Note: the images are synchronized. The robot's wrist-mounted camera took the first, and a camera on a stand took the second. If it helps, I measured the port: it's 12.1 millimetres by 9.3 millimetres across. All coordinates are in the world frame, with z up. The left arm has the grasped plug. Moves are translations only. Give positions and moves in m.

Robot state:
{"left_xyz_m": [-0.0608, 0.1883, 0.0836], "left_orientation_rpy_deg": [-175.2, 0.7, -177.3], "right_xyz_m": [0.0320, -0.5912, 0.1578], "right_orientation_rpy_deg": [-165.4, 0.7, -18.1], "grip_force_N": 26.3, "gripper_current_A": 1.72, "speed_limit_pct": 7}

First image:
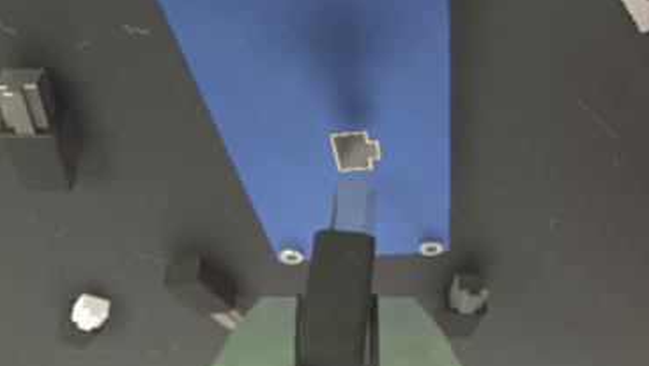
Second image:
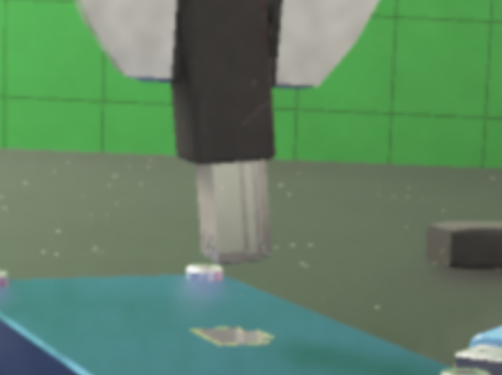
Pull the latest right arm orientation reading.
[-165.4, 0.7, -18.1]
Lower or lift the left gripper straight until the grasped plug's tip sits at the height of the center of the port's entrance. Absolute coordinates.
[-0.0608, 0.1883, 0.0715]
